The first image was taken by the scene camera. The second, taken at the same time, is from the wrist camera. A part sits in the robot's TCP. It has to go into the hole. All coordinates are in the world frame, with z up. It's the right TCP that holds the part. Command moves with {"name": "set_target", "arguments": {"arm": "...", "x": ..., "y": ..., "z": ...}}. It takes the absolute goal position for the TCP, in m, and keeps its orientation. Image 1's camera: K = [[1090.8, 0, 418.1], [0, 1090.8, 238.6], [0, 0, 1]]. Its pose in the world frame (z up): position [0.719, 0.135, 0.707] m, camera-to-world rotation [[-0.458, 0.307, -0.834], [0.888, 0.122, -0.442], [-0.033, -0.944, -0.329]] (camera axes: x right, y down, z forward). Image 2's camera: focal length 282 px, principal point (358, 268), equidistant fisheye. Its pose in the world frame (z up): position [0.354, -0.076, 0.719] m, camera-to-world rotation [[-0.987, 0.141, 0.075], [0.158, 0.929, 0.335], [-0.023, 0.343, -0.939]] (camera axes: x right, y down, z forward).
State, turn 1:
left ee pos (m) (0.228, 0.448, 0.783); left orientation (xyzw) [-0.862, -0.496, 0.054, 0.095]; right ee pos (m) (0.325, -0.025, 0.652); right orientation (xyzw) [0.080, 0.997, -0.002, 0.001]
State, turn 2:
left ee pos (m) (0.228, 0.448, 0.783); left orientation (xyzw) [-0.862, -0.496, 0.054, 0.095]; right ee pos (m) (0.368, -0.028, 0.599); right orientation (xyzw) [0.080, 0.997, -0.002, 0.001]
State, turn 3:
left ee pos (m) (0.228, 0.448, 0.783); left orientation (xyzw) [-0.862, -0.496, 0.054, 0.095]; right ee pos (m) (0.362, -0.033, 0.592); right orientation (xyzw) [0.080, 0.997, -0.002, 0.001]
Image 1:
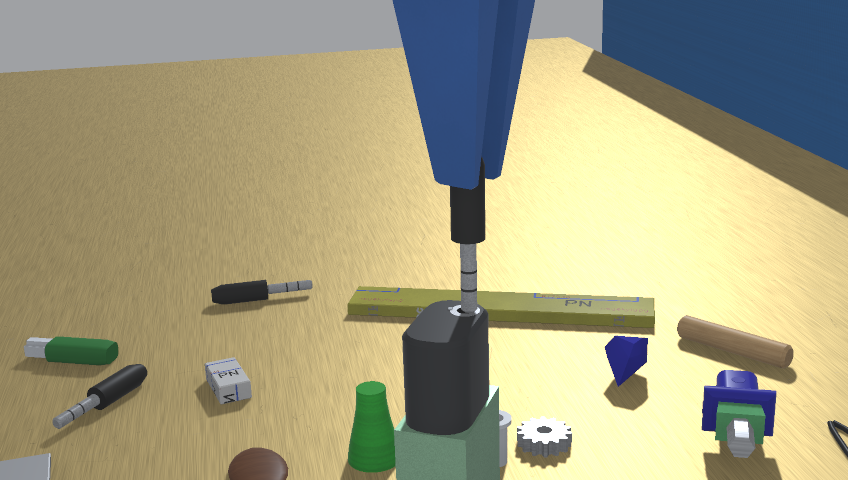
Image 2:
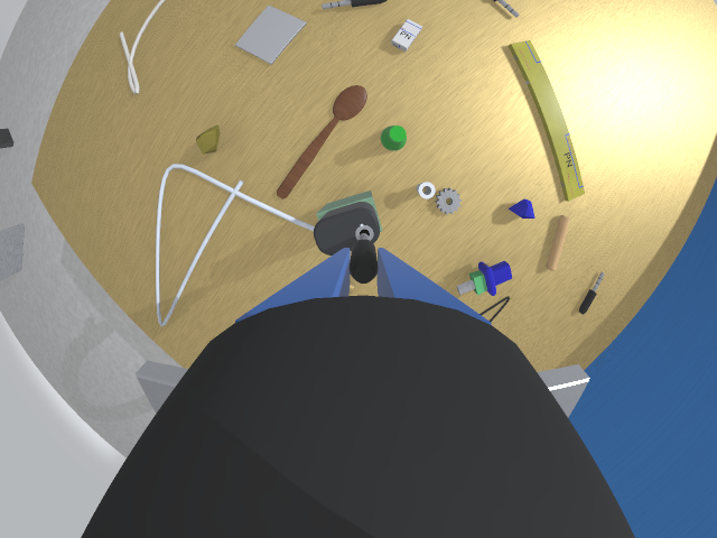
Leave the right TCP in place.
{"name": "set_target", "arguments": {"arm": "right", "x": 0.362, "y": -0.033, "z": 0.592}}
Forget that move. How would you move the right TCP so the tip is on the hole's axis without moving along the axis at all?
{"name": "set_target", "arguments": {"arm": "right", "x": 0.361, "y": -0.035, "z": 0.592}}
